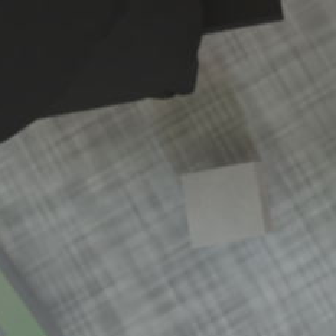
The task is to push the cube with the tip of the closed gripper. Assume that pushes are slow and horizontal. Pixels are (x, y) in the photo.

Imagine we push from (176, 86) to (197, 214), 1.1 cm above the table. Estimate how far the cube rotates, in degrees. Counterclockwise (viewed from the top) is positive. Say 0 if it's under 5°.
30
